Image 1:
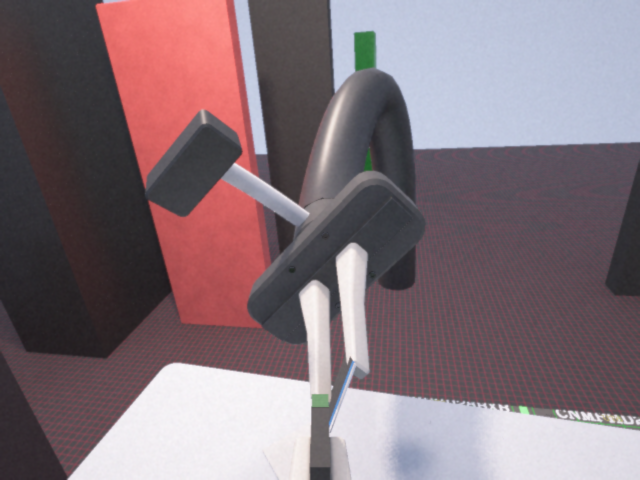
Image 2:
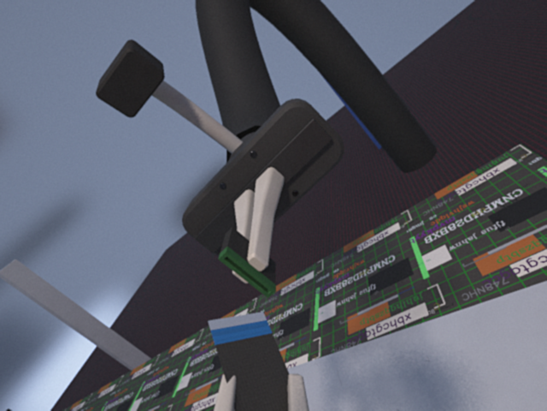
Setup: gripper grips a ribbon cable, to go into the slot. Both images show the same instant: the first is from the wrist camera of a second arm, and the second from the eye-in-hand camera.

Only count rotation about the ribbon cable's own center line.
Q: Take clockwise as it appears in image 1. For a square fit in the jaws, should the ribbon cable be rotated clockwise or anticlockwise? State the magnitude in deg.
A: Clockwise, 24.7°
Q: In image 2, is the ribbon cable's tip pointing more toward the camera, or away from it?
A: Away
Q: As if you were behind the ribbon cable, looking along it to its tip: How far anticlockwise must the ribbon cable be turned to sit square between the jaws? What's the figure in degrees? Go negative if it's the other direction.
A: 24.7
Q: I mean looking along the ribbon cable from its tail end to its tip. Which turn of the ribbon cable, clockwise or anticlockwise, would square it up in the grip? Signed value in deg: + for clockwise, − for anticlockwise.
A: -24.7
